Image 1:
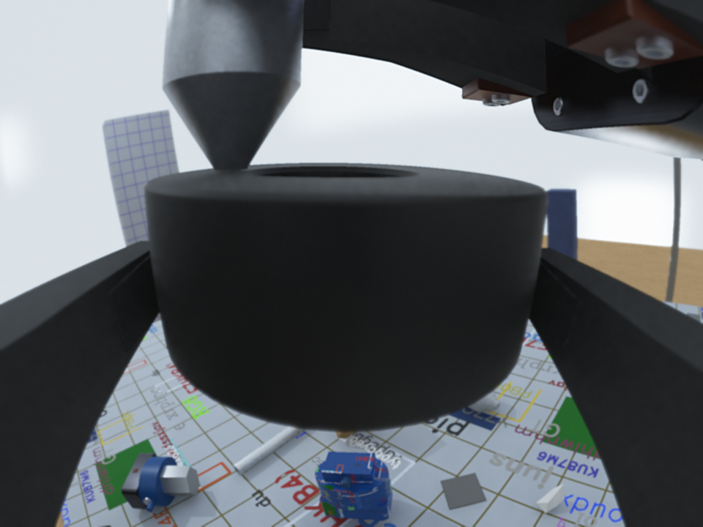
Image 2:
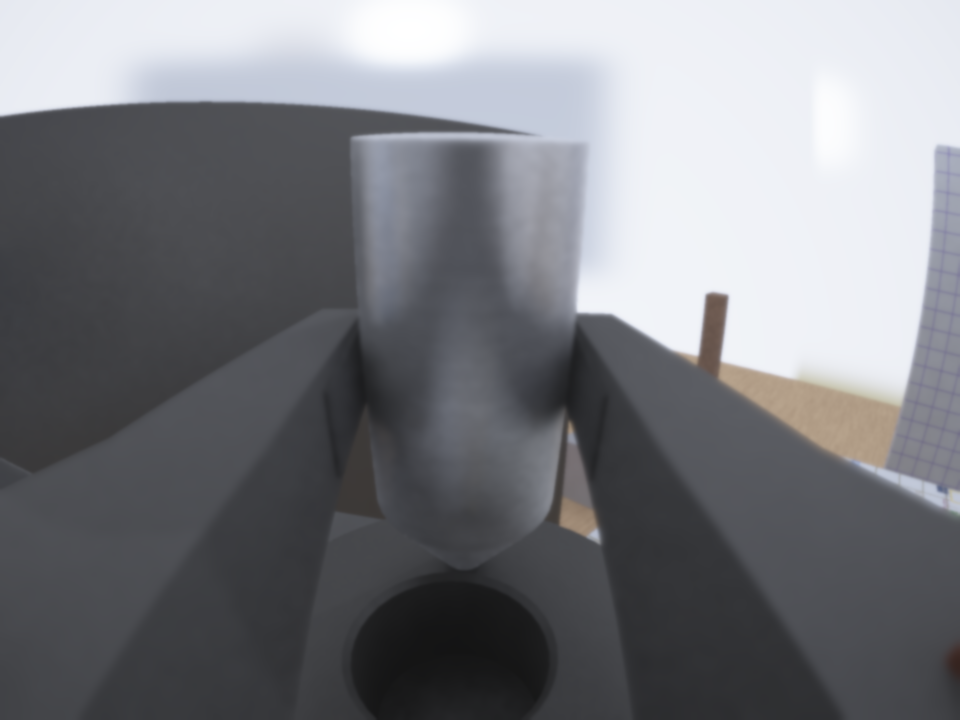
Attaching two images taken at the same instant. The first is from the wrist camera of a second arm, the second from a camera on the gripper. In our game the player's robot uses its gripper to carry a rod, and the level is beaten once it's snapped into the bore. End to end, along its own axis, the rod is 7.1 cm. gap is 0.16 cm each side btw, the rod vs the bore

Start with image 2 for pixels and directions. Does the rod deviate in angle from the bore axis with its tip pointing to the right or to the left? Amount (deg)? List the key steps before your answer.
Tip at (464, 556)
50 mm back along its center line: (467, 297)
If it were straight, that would be at (452, 298)
The difference has a component of 14.8 px to the right
At about 7.52 px/mm, that's 14.8 / 7.52 = 2.0 mm
Its back end leans asin(2.0 / 50) = 2° that way, so its tip points to the left
Answer: Left, 2°
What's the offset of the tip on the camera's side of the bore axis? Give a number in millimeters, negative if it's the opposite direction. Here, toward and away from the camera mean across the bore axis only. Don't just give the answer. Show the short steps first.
Image 2: tip at (464, 556), bore at (448, 652)
Image 1: tip at (230, 169), bore at (330, 170)
Let g be the gap along the axis, d the offset away from image 2's camera, and s the offset to the right in image 2
s ≈ 3.9 mm
In image 2 it looks 17.7 mm out along the axis: 0.51 g + 0.86 d - 0.04 s = 17.7
In image 1 it looks 0.5 mm out along the axis: 1.0 g + 0.06 s = 0.5
Solving: g = 0.3 mm, d = 20.6 mm
Answer: -20.6
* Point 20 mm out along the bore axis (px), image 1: (332, 69)
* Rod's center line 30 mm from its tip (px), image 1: (234, 31)
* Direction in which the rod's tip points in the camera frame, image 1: [-0.02, 0.96, 0.27]
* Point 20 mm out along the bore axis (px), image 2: (440, 577)
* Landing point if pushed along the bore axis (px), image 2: (464, 557)
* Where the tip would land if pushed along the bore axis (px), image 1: (231, 170)
